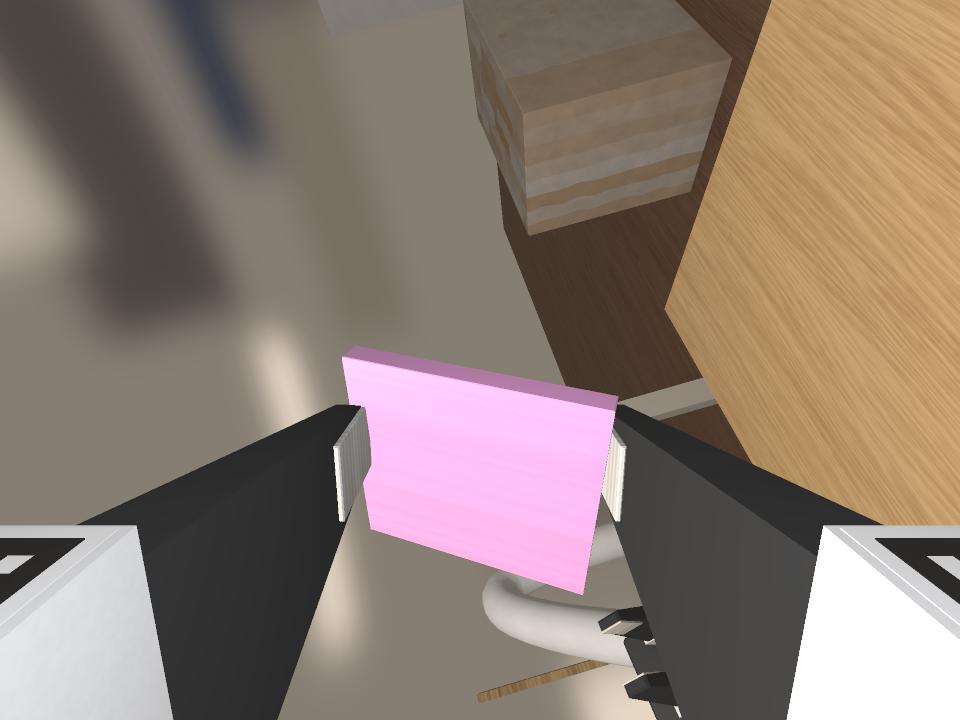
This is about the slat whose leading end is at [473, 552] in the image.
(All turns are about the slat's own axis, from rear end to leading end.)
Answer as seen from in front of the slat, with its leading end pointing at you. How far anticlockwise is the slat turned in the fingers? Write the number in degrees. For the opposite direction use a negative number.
20
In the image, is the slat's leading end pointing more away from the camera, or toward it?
Away
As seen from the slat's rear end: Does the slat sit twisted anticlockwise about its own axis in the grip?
No
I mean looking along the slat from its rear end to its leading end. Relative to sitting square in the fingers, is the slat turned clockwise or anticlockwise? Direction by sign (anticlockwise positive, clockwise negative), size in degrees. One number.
-20
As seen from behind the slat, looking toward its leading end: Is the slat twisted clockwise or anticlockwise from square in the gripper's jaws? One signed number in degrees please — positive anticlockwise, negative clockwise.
-20
